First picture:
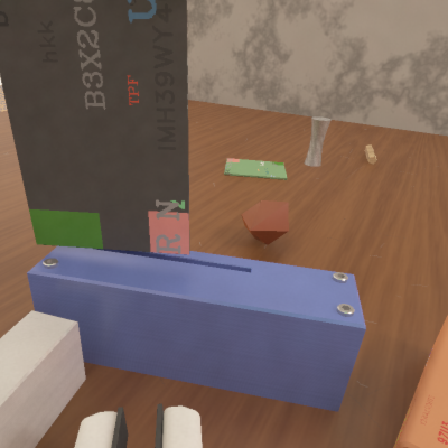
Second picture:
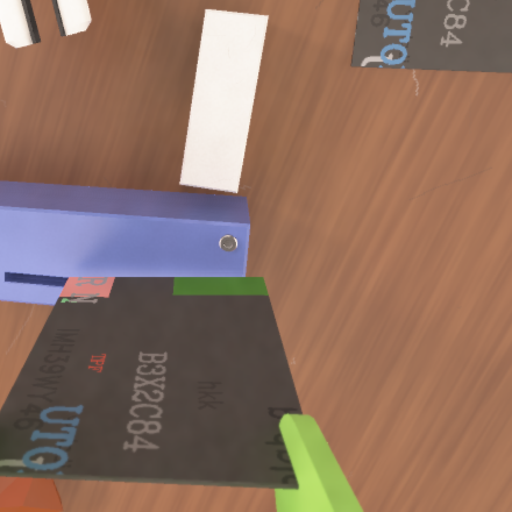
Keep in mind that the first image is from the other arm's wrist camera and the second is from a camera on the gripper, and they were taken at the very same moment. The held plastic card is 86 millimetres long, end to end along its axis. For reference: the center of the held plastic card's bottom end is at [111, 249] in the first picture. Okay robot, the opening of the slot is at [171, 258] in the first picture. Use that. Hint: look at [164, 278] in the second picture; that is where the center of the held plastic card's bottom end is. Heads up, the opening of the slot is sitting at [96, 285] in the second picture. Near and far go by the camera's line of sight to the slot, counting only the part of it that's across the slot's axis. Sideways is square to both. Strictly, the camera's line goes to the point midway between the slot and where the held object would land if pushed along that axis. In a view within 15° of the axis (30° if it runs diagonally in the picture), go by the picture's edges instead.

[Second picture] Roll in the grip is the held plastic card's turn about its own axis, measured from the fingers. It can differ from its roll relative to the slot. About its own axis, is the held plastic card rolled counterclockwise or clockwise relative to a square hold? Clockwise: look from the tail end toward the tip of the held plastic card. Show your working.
Across its tip, its midline runs from [74, 278] to [258, 278]
Square in the fingers, that would run from [74, 271] to [257, 284]
So it's rolled about 4° counterclockwise
So: Counterclockwise

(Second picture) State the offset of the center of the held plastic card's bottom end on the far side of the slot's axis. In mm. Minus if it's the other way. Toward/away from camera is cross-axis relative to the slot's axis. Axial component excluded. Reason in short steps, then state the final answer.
The second picture: tip at [164, 278], slot at [96, 285]
The first picture: tip at [111, 249], slot at [171, 258]
Let g be the gap along the axis, d the offset away from the second picture's camera, and s the offset to the right in the second picture
s ≈ 16.9 mm
In the second picture it looks -11.0 mm out along the axis: 0.39 g + 0.91 d - 0.11 s = -11.0
In the first picture it looks 2.7 mm out along the axis: 0.87 g + 0.41 d + 0.28 s = 2.7
Solving: g = 3.0 mm, d = -11.3 mm
So: -11.3

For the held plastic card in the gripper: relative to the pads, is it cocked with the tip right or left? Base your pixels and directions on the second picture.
Right

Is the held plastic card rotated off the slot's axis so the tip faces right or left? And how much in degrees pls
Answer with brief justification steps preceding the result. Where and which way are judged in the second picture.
Tip at [164, 278]
50 mm back along its center line: [153, 365]
If it were straight, that would be at [142, 359]
The difference has a component of 13.3 px right
At about 4.9 px/mm, that's 13.3 / 4.9 = 2.7 mm
Its tail end leans asin(2.7 / 50) = 3° that way, so its tip points left
So: Left, 3°

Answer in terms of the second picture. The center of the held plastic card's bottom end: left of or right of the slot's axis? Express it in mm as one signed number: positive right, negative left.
+16.9

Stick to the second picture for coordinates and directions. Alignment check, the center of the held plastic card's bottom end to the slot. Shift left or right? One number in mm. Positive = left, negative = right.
+16.9

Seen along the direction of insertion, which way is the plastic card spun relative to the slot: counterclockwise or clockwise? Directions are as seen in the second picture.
It's spun counterclockwise.

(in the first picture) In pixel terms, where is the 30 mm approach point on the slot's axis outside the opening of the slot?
[172, 174]

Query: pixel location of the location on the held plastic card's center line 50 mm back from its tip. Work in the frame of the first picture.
[93, 90]

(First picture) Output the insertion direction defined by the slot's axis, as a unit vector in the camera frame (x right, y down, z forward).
[-0.05, 0.85, 0.52]

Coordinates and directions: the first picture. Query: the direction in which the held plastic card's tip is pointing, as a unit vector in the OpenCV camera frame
[-0.01, 0.87, 0.49]

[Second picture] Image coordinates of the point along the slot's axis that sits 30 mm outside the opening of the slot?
[73, 327]

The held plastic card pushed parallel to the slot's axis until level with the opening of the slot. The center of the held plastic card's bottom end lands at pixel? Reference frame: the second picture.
[165, 274]

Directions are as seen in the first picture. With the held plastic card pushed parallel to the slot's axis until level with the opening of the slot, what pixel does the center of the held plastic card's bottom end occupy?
[112, 256]
